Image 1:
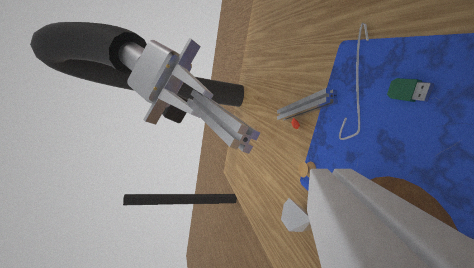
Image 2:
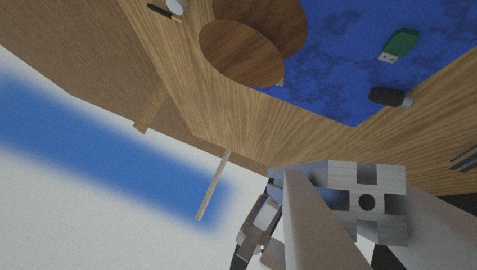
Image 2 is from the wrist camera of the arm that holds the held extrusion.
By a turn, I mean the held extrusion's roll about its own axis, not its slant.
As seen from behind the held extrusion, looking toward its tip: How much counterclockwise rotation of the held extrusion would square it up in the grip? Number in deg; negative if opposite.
+4
